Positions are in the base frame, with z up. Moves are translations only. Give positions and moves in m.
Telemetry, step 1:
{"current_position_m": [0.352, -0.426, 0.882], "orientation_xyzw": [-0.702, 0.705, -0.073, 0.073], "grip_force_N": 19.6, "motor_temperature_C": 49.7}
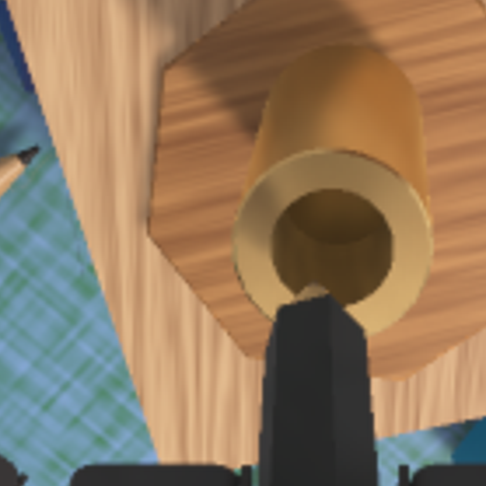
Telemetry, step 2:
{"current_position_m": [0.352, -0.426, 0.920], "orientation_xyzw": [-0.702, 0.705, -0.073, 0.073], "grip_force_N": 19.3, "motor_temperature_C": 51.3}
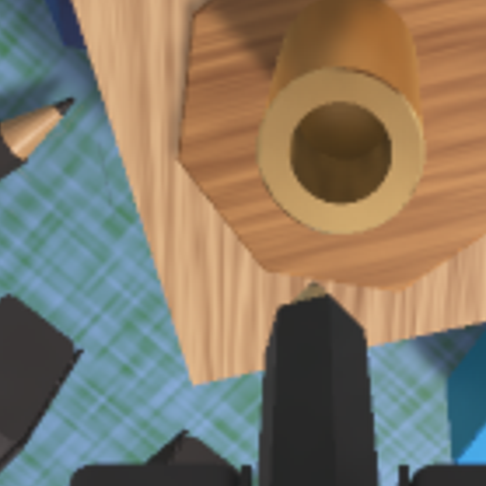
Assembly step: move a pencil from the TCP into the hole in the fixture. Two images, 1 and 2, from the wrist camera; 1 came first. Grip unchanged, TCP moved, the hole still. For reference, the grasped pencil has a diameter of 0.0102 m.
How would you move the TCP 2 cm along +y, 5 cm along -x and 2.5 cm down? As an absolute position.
[0.302, -0.406, 0.895]

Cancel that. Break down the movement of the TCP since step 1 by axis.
[0.000, 0.000, 0.038]

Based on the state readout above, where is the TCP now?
[0.352, -0.426, 0.920]
